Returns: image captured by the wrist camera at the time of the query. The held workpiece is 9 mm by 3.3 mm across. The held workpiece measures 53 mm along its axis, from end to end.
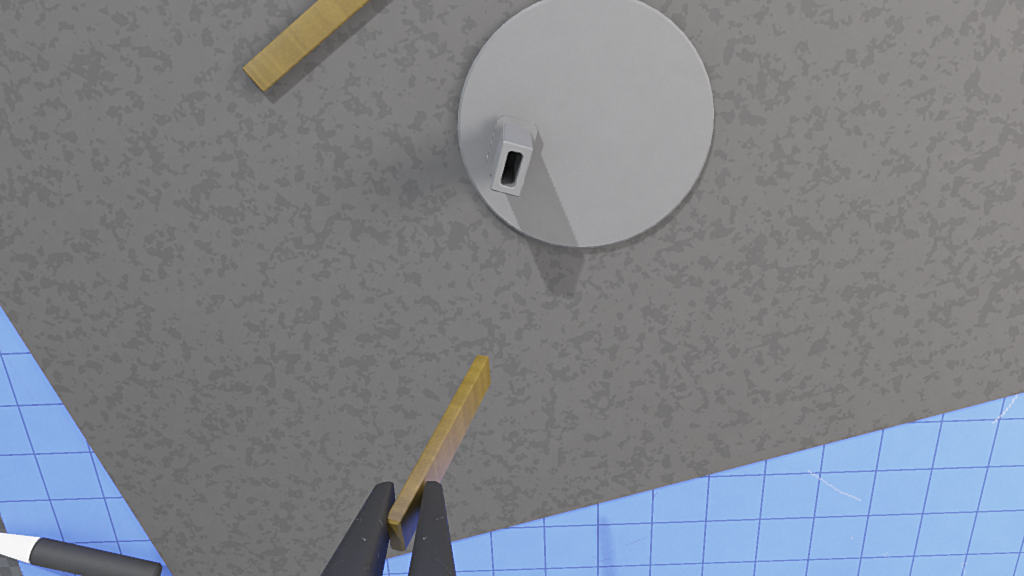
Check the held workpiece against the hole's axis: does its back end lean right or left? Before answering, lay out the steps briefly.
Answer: Tip at [484, 368]
50 mm back along its center line: [400, 524]
If it were straight, that would be at [476, 496]
The difference has a component of 76.8 px left
At about 5.18 px/mm, that's 76.8 / 5.18 = 14.8 mm
Its back end leans asin(14.8 / 50) = 17° that way, so its tip points right
Answer: Left
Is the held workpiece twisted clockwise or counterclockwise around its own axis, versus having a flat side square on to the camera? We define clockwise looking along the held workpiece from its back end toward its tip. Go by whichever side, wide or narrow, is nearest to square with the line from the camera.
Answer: Counterclockwise
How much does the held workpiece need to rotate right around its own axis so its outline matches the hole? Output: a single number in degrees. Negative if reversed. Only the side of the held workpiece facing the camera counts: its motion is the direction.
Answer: 16
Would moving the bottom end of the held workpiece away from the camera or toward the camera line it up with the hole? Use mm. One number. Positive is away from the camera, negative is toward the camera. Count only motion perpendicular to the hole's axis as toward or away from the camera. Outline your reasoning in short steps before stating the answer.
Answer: Tip at [484, 368], hole at [511, 169]
Gap along the axis ≈ 36.4 mm
Pushed straight in, it lands at [488, 307]
Its miss has a component of 138.9 px away from the camera
Scale that way ≈ 3.35 px/mm
Offset = 138.9 / 3.35 = 41.5 mm
Answer: -41.5
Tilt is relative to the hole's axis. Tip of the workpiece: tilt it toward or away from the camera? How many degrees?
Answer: Away, 12°
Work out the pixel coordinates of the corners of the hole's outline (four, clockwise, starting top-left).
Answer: [508, 150], [523, 154], [514, 188], [499, 184]
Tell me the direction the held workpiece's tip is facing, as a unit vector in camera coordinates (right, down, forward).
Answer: [0.30, -0.54, 0.79]
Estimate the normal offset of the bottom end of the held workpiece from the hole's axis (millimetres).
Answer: 41.8
